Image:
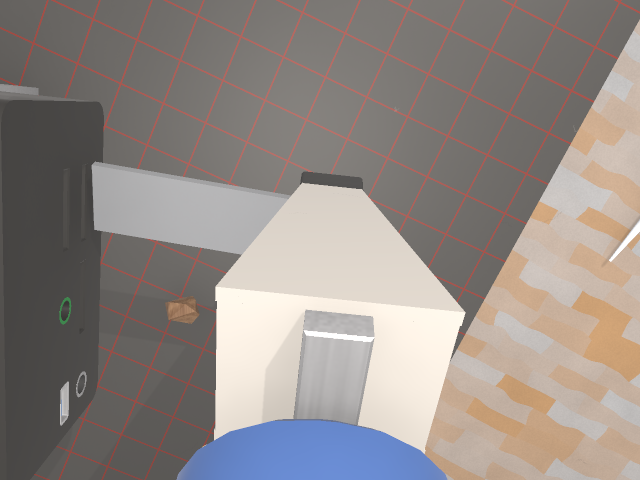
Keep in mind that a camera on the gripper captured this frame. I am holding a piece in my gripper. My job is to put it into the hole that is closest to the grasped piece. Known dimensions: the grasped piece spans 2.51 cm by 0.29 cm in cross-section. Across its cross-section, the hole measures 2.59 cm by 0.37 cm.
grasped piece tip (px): [94, 196]
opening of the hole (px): [84, 203]
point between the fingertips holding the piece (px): [325, 228]
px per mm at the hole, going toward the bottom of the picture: 2.9
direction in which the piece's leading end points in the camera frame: [-0.99, -0.17, -0.04]
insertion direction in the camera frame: [-0.99, -0.10, -0.02]
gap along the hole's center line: 3 mm
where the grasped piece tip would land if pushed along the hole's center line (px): [84, 195]

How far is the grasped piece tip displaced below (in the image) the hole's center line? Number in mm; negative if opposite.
-3

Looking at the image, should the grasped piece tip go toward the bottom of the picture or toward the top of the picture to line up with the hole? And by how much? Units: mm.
3 mm down

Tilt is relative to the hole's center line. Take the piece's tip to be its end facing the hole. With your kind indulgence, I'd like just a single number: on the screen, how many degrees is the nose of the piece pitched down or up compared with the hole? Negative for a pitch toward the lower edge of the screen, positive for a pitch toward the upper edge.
+4°

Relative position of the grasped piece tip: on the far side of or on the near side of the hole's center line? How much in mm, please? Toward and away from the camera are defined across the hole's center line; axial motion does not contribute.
1 mm to the near side

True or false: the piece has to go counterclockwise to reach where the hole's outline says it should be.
False.

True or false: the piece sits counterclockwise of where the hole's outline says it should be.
True.
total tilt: 4°
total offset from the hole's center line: 3 mm
